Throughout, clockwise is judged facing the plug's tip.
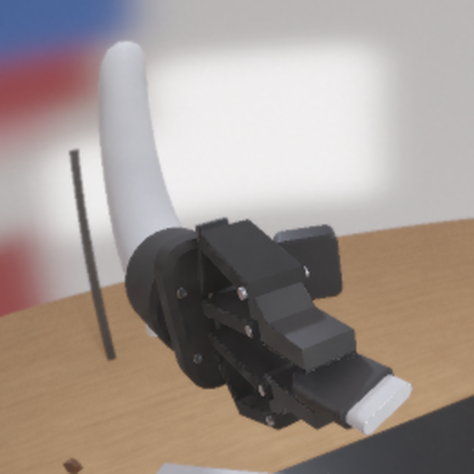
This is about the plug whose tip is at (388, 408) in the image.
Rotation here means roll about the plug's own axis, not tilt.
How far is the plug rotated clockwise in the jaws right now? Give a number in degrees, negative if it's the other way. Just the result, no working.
-16
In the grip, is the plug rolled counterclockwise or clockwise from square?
counterclockwise
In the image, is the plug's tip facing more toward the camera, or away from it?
toward
